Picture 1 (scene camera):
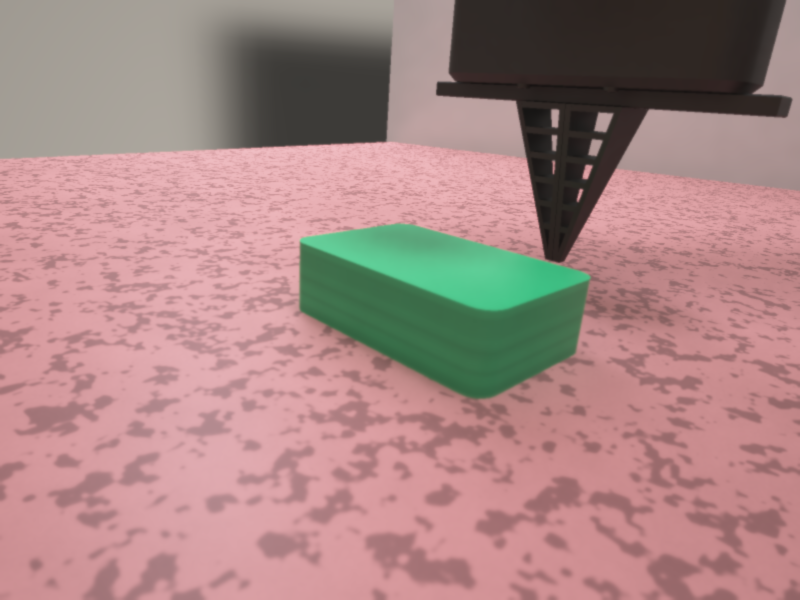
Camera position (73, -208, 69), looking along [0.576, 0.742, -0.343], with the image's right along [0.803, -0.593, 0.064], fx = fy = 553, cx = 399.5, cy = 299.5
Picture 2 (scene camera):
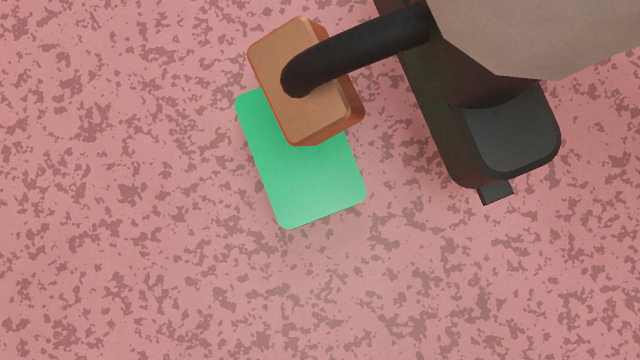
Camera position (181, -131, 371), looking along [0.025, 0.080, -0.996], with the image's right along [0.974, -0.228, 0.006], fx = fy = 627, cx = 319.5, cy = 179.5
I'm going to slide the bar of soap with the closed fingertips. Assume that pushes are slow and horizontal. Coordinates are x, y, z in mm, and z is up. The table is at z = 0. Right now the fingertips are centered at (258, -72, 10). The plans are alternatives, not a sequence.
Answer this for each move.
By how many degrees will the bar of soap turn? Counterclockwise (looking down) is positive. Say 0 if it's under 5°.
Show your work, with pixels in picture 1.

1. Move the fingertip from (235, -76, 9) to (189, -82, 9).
Center of mass: (433, 292)
Path: (525, 272) to (444, 295)
Looking along the push, its line passes 1 mm right of the center of mass.
That leaves almost no lever to turn it.
Answer: 0

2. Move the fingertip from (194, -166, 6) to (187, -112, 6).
Center of mass: (433, 292)
Path: (709, 421) to (505, 338)
The line of the push goes through the center of mass.
That leaves almost no lever to turn it.
Answer: 0

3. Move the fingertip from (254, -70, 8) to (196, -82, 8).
Center of mass: (433, 292)
Path: (544, 265) to (459, 295)
Looking along the push, its line passes 1 mm left of the center of mass.
That leaves almost no lever to turn it.
Answer: 0

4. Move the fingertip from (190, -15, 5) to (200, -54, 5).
Center of mass: (433, 292)
Path: (341, 256) to (417, 280)
Looking along the push, its line passes 24 mm left of the center of mass.
Pushing on the left turns it clockwise.
Answer: -12

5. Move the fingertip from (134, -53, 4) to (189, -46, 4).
Center of mass: (433, 292)
Path: (250, 310) to (380, 279)
Looking along the push, its line passes 37 mm left of the center of mass.
Pushing on the left turns it clockwise.
Answer: -39

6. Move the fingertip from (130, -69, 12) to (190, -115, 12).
Center of mass: (433, 292)
Path: (259, 303) to (524, 319)
Looking along the push, its line passes 20 mm right of the center of mass.
Pushing on the right turns it counterclockwise.
Answer: 32
